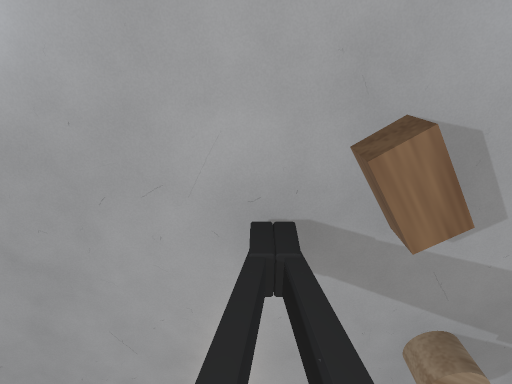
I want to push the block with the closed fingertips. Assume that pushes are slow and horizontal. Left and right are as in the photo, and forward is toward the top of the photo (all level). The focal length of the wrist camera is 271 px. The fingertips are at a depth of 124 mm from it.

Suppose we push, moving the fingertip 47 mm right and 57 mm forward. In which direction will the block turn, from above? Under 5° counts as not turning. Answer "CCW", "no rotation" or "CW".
CW

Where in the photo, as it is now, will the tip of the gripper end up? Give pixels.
[404, 114]

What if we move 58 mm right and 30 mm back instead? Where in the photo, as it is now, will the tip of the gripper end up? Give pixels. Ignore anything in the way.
[387, 293]

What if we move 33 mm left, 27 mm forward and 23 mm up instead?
[181, 215]

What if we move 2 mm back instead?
[272, 246]
